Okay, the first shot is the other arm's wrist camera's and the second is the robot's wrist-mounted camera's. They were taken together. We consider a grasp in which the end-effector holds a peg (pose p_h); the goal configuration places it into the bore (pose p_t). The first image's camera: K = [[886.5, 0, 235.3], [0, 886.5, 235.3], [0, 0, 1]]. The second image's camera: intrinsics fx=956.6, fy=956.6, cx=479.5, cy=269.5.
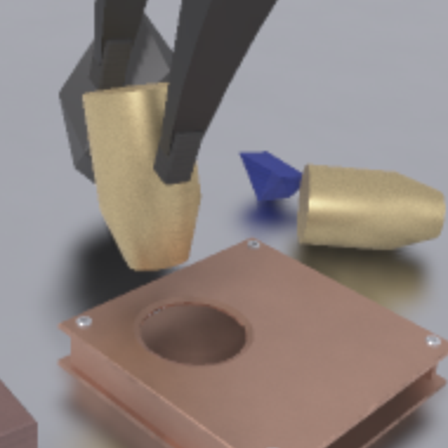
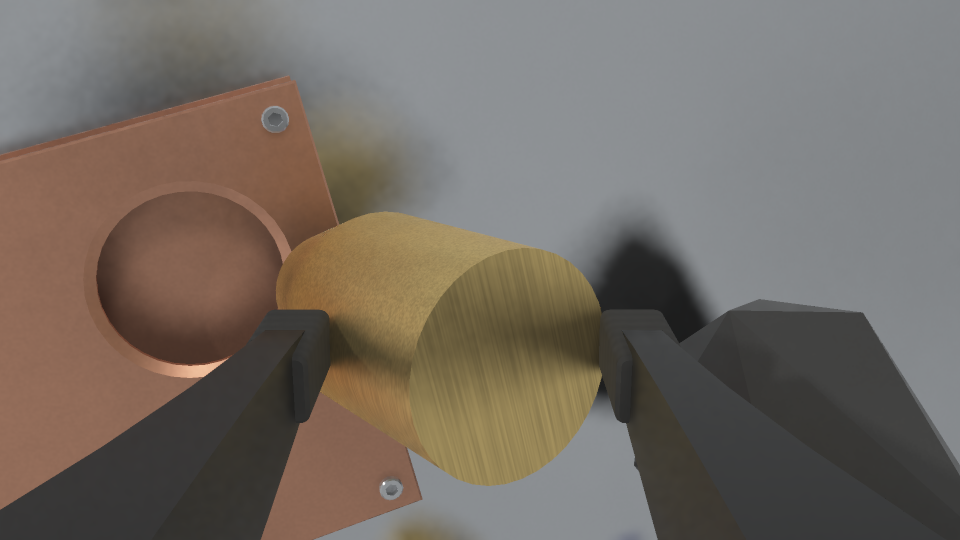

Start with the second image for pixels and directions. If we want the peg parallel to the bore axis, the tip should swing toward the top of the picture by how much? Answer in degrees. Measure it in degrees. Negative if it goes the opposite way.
1.7
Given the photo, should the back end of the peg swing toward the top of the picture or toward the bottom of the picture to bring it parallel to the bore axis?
down
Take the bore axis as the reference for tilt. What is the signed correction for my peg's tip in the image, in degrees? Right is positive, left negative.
19.7°
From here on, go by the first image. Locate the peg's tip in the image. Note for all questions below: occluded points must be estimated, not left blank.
(159, 261)
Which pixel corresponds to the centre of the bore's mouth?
(193, 329)
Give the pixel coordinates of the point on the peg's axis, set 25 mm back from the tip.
(148, 184)
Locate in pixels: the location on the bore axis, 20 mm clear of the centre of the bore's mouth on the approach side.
(199, 273)
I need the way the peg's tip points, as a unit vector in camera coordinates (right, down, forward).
[0.11, 0.97, 0.23]
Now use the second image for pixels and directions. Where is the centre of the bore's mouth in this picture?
(192, 281)
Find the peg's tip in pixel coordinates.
(326, 287)
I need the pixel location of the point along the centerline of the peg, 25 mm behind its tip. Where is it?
(398, 318)
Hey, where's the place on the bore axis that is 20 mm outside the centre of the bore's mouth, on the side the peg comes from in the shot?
(190, 313)
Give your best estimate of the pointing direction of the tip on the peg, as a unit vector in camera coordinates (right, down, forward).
[-0.57, -0.18, 0.80]
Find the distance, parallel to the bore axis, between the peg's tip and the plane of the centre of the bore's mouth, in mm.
12 mm
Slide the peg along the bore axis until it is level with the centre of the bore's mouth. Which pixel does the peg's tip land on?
(319, 271)
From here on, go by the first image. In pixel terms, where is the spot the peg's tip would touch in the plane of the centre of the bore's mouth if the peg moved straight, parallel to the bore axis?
(156, 292)
